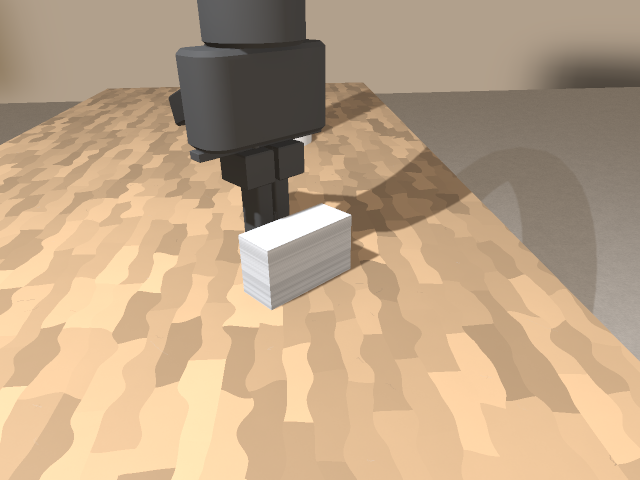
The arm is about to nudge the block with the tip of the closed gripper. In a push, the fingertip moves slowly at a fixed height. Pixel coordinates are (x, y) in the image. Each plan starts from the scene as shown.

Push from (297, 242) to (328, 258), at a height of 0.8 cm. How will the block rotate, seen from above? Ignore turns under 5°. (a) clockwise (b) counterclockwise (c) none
a

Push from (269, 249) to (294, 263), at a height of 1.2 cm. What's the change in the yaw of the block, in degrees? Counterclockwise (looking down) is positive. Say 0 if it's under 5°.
0

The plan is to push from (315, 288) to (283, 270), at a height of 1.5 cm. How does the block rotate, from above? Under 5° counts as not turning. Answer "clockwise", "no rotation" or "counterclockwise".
clockwise

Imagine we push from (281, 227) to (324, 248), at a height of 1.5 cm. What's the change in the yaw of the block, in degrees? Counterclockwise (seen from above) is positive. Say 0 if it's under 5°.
-27

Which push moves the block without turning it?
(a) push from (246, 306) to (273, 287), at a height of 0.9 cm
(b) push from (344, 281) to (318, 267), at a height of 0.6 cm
(a)
